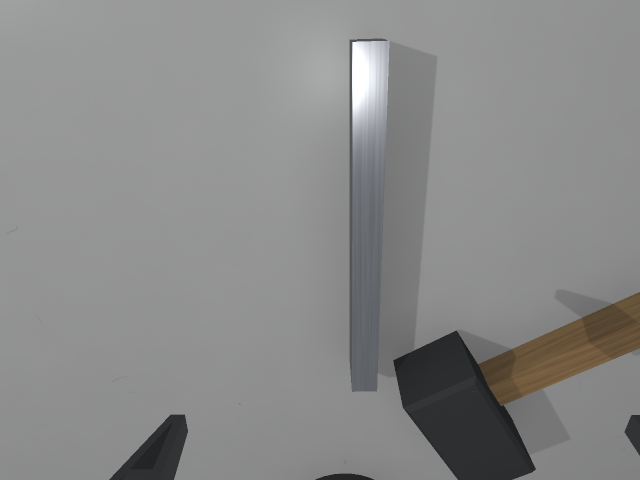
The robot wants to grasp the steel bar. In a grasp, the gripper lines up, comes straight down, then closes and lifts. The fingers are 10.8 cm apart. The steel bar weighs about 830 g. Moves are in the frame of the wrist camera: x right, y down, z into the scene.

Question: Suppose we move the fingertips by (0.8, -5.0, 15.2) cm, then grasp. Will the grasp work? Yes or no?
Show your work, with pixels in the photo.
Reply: Open fingertips: (277, 232) and (461, 231)
Their height above the table: 1.6 cm
Way in: clear.
The fingers overlap it by 1.3 cm from their tips.
Width at the pads: 1.6 cm
Once gripped, the pads press on it head-on.
Weight: about 830 g
Center of mass: (365, 238), 0.5 cm horizontally from the middle of where it's gripped
The pads can hold that.
Answer: Yes
